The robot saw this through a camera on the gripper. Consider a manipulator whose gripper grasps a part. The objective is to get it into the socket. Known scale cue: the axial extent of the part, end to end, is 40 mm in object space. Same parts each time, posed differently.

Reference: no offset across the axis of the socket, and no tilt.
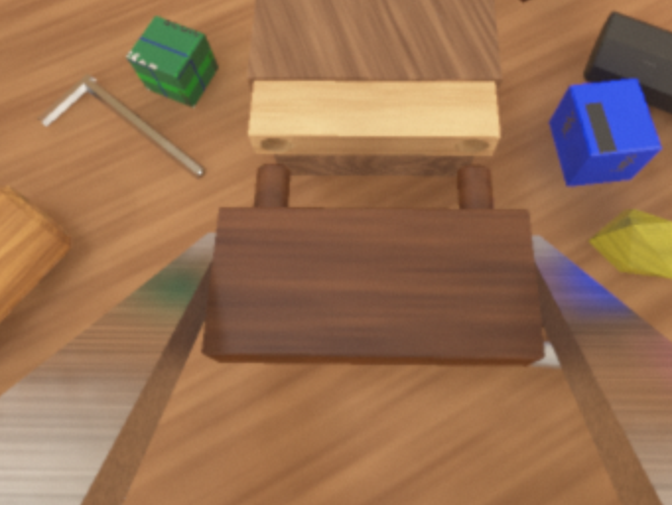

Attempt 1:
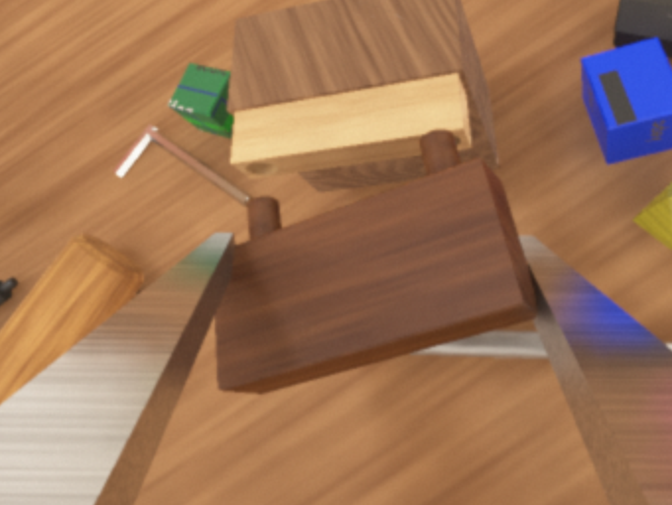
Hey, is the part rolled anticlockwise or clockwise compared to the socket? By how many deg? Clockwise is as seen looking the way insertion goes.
8° anticlockwise
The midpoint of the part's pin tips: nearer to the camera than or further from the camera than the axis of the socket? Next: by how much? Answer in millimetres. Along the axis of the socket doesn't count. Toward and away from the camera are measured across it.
2.5 mm nearer
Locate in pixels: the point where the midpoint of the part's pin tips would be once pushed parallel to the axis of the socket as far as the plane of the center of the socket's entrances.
(345, 151)
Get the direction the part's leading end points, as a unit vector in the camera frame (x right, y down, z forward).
[-0.17, -0.83, 0.54]

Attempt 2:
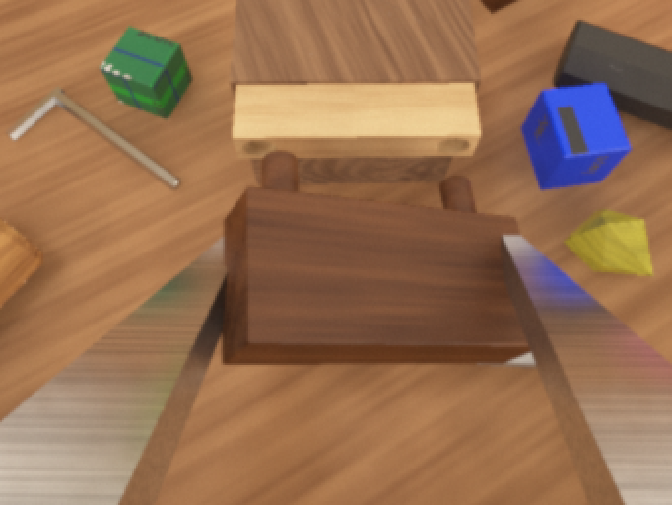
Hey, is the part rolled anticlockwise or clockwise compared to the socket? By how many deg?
25° clockwise
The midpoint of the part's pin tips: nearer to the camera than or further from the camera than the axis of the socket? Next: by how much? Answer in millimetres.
0.5 mm further
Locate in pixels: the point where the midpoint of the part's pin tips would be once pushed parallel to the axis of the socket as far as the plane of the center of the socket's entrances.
(371, 147)
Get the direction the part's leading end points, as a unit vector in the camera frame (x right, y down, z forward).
[-0.11, -0.82, 0.56]

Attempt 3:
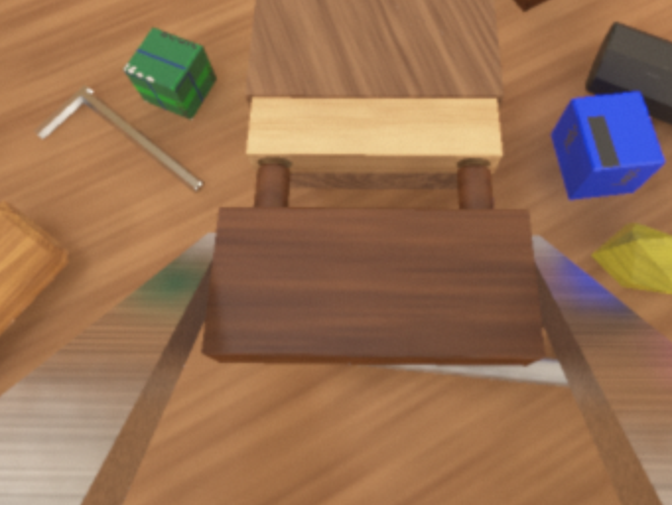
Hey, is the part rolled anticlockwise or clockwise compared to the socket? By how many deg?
0°
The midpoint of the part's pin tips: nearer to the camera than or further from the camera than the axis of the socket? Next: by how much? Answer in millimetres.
0.1 mm further
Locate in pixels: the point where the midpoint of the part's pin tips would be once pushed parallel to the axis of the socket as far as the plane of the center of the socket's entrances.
(373, 163)
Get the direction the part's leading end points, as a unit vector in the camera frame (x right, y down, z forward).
[0.01, -0.88, 0.48]

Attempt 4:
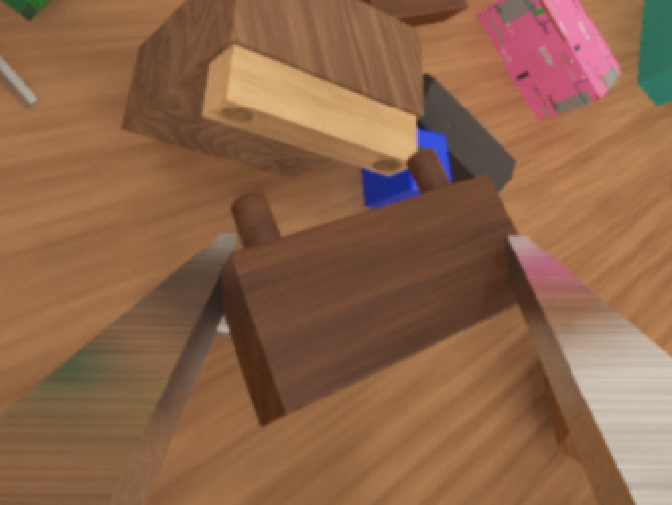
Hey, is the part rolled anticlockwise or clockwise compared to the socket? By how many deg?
15° anticlockwise
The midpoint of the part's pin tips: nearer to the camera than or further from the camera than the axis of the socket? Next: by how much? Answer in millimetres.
8.2 mm nearer
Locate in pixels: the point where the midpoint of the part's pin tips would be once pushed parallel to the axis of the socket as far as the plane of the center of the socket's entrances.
(341, 129)
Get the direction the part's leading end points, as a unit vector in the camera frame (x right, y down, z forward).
[-0.40, -0.83, 0.38]

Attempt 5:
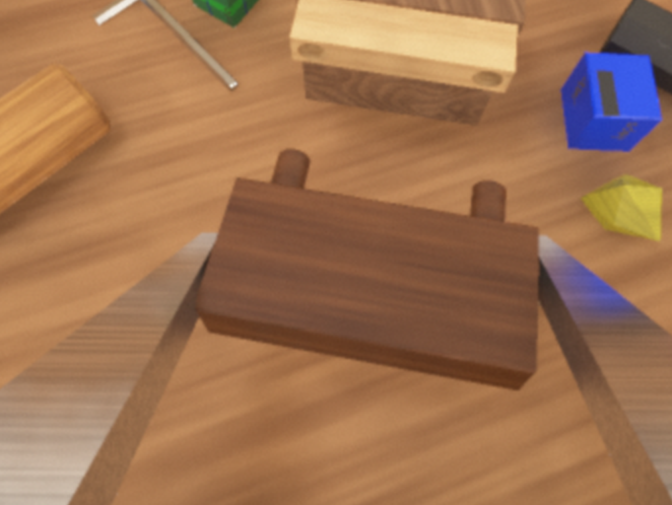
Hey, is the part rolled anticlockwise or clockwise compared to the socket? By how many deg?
3° anticlockwise
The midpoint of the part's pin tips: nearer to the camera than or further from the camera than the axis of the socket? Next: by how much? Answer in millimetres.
2.4 mm nearer
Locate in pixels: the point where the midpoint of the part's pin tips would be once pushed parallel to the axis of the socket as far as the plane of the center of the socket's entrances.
(406, 61)
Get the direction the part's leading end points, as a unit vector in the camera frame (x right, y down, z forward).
[0.17, -0.79, 0.59]

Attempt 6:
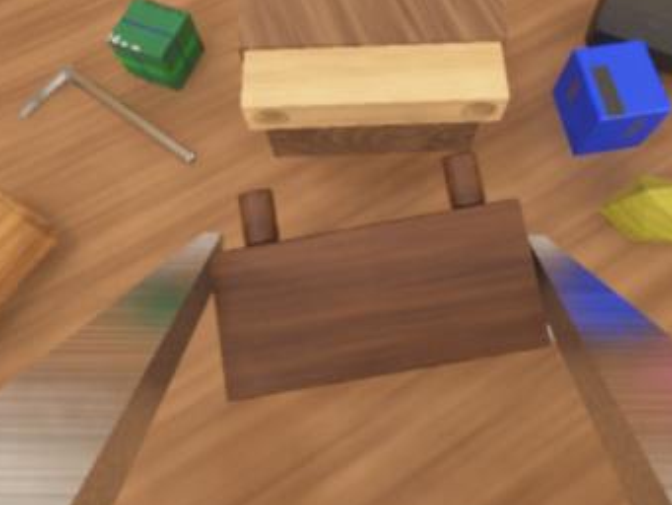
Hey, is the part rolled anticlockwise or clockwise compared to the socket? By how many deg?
5° anticlockwise
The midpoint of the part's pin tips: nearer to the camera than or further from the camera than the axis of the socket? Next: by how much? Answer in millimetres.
6.7 mm further
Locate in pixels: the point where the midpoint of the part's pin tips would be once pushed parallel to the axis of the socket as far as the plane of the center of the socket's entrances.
(354, 128)
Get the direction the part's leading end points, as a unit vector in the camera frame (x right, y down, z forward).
[-0.17, -0.97, 0.19]

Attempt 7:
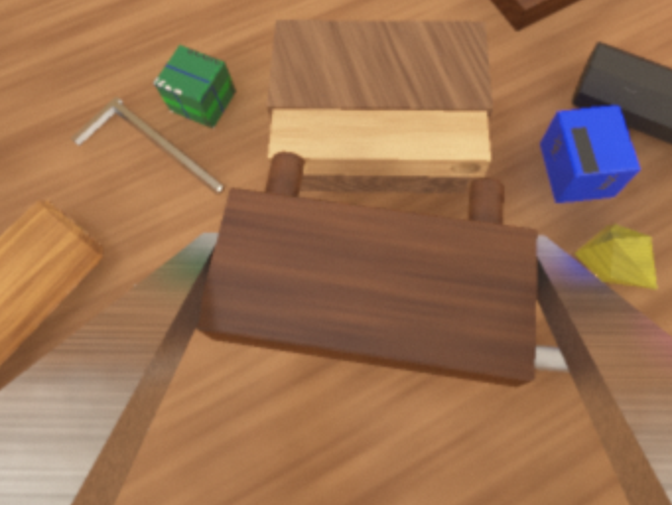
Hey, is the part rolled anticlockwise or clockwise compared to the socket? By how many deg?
0°
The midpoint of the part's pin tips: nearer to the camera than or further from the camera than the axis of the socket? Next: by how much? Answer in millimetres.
19.7 mm nearer
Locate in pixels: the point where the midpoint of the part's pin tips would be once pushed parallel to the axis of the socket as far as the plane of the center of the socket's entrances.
(387, 134)
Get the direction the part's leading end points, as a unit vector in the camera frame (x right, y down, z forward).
[0.14, -0.87, 0.48]
